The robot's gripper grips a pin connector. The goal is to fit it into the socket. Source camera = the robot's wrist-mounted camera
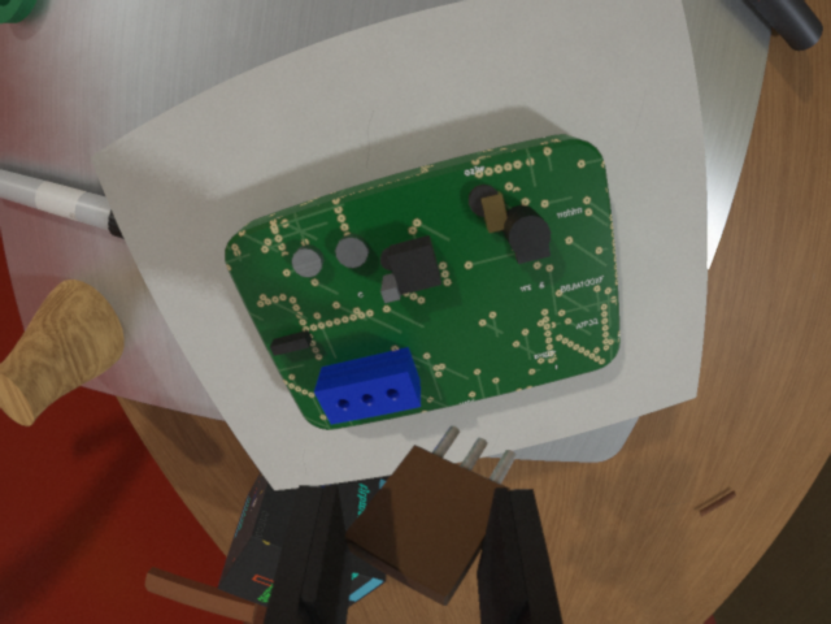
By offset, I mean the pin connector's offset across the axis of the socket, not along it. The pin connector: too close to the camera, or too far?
Too close

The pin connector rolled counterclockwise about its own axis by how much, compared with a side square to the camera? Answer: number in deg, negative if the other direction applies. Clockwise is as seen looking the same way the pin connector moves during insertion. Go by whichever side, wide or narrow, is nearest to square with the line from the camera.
14

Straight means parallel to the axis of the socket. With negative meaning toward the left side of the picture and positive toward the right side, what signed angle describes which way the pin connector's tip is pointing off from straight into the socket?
+32°

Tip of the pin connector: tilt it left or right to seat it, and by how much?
Left by 32°

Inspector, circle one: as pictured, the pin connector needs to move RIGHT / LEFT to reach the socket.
Left

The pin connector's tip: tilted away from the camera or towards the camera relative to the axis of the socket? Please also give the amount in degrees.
Towards, 11 degrees

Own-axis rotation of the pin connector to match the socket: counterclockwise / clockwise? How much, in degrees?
Counterclockwise, 16 degrees

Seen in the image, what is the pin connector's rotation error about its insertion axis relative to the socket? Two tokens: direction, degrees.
clockwise 16
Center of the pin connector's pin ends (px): (482, 441)
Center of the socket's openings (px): (367, 399)
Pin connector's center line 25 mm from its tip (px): (397, 568)
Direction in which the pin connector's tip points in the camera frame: [0.53, -0.54, 0.65]
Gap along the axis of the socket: 15 mm
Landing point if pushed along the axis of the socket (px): (473, 386)
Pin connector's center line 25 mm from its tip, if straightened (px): (502, 579)
